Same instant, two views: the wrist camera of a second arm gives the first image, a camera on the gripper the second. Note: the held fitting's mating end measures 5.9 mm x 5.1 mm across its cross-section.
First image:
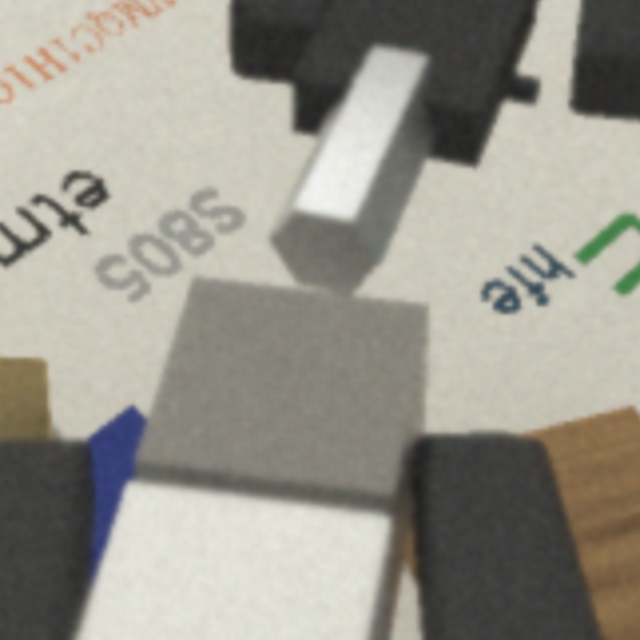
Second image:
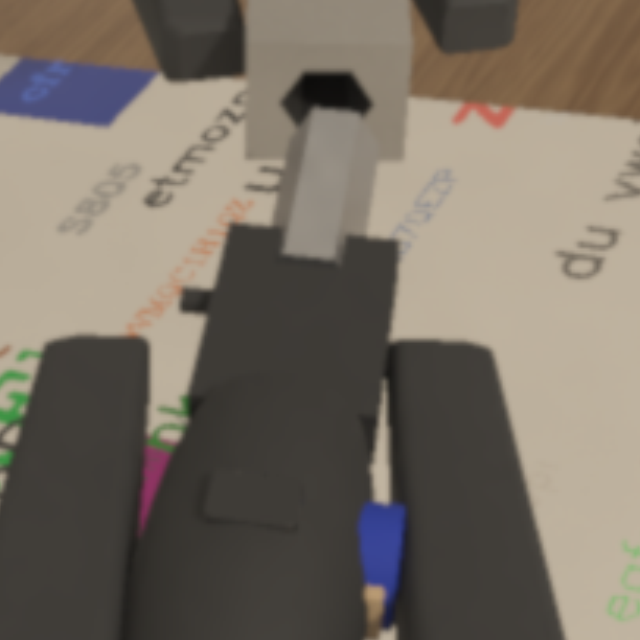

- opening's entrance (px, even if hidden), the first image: x=310, y=370
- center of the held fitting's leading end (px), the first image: x=323, y=252
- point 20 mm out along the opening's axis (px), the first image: x=372, y=114
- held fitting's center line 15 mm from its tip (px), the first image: x=405, y=76
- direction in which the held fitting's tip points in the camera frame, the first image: [-0.32, 0.57, -0.76]
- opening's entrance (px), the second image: x=326, y=103
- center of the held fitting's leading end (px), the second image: x=335, y=140
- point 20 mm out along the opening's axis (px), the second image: x=331, y=314
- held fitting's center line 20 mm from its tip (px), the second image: x=292, y=366
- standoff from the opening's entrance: 6.2 mm
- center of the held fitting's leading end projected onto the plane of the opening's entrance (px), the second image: x=333, y=81
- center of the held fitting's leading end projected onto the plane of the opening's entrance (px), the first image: x=301, y=339
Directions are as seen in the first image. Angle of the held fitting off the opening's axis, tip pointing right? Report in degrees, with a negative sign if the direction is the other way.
-8
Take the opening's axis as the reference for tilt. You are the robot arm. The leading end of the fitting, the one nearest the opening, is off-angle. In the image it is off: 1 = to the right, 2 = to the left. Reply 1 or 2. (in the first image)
2
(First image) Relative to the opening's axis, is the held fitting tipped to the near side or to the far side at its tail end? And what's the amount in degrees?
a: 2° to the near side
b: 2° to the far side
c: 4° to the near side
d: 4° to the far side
a
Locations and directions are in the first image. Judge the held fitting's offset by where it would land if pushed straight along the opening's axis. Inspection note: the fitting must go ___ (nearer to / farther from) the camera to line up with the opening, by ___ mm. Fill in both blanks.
Farther from, 1.8 mm
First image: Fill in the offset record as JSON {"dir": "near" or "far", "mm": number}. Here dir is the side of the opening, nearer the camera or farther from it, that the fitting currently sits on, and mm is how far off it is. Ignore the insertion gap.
{"dir": "near", "mm": 1.8}
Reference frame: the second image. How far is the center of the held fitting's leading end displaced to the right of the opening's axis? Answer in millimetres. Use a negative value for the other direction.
0.5
